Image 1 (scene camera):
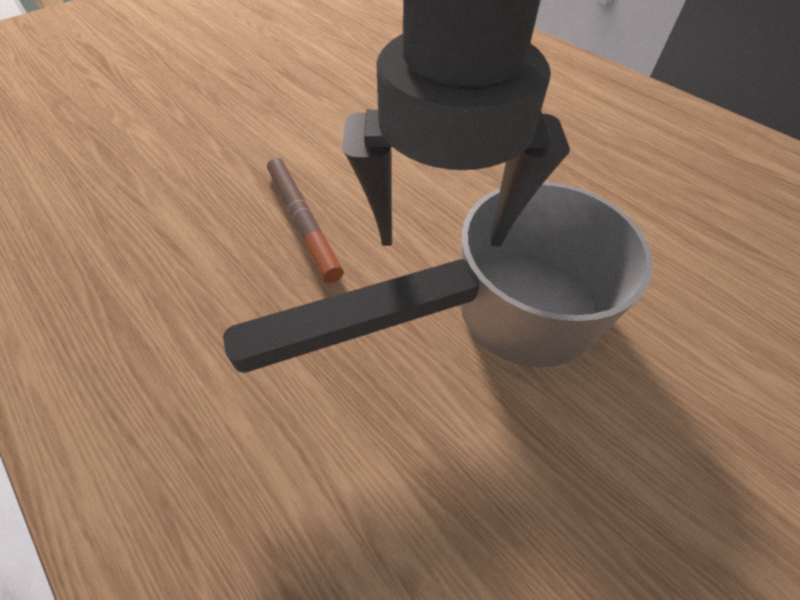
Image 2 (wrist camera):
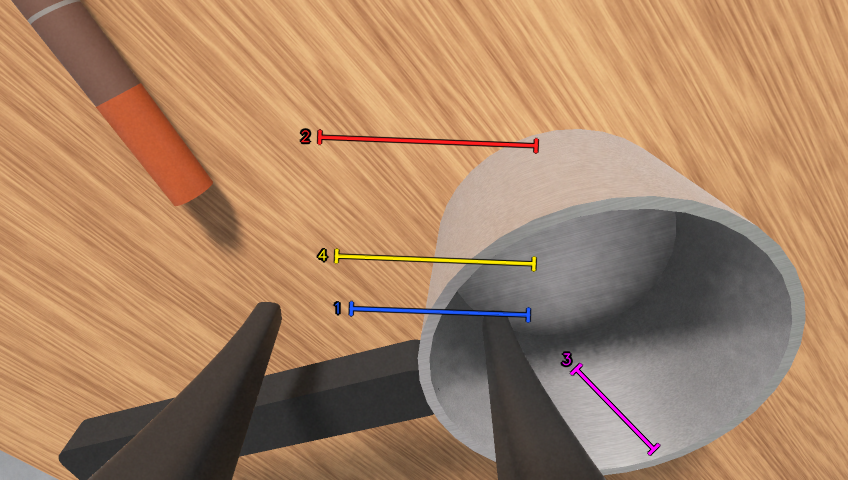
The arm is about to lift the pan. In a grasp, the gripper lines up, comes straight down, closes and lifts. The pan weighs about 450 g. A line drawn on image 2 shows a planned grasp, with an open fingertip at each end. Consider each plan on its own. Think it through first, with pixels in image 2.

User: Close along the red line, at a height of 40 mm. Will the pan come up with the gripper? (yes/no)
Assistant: Open fingertips: (319, 137) and (536, 145)
Way in: a finger hits the pan at (575, 207).
Answer: no

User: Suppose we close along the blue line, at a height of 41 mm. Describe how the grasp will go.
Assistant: Open fingertips: (351, 308) and (528, 315)
Way in: clear.
The fingers overlap it by 26 mm from their tips.
Width at the pads: 6 mm
Once gripped, the pads press on it about 5° from head-on.
Weight: about 450 g
Center of mass: (543, 293), 42 mm horizontally from the middle of where it's gripped
The pads can hold that.
Answer: It's held firmly, and lifts cleanly.
